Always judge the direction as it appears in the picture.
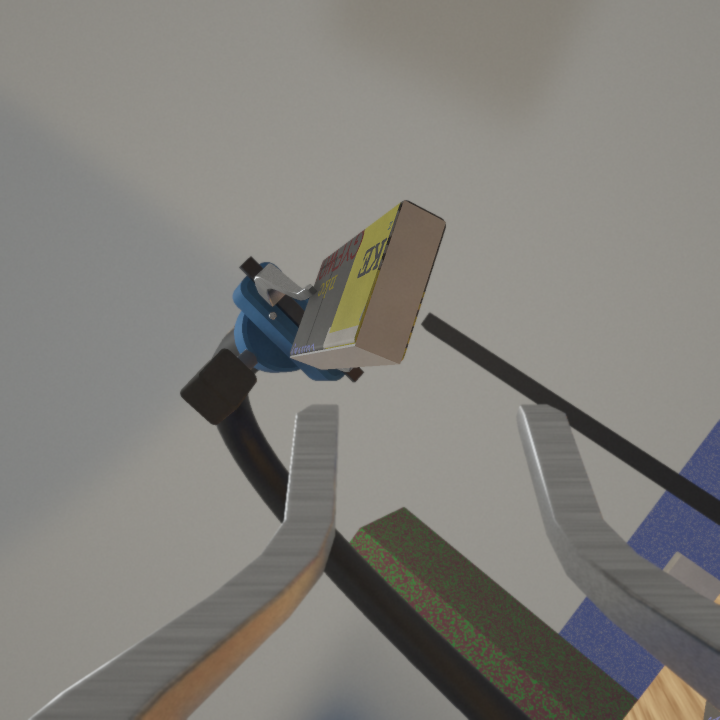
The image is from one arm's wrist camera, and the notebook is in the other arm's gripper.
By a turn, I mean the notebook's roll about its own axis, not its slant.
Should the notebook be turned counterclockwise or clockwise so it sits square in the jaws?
clockwise
